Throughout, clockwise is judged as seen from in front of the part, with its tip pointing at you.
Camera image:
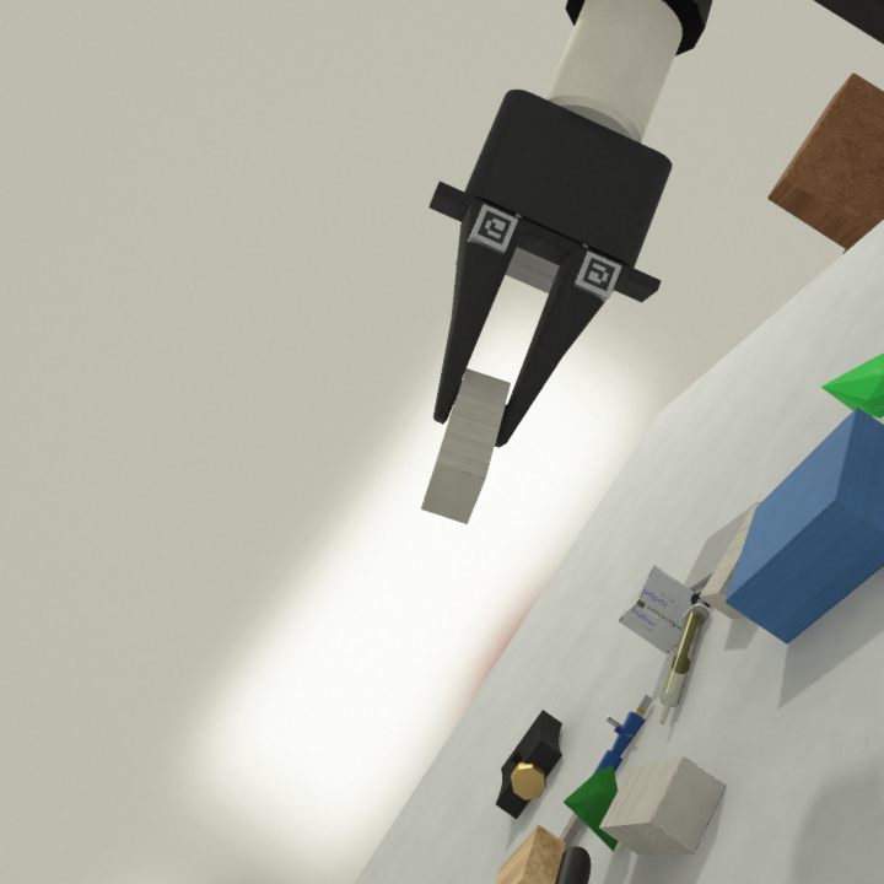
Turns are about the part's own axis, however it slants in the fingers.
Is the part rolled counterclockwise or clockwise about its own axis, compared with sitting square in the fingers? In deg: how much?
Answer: counterclockwise, 7°
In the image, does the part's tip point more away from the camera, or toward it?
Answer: toward
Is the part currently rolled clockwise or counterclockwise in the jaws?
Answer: counterclockwise
